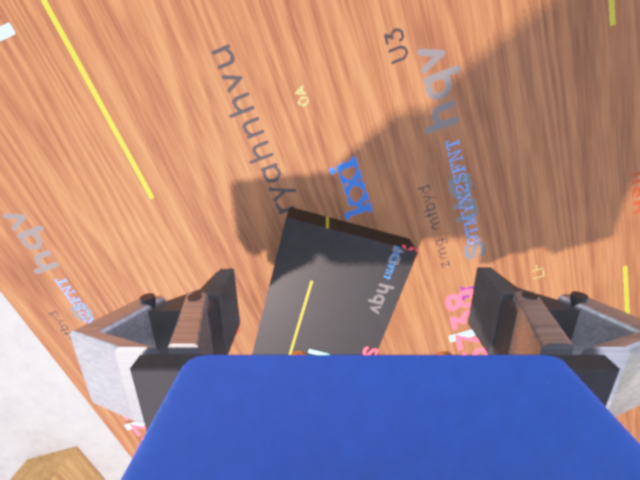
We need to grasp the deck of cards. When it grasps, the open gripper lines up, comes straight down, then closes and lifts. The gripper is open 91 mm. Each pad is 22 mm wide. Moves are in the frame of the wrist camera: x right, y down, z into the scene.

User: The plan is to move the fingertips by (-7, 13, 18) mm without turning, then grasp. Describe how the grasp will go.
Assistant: The fingers miss it, and close on air.

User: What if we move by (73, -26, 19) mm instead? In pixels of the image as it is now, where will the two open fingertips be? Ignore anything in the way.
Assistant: (411, 232) and (618, 230)

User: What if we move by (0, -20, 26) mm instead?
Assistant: (250, 245) and (446, 244)

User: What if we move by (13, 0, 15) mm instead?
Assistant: (275, 291) and (485, 290)
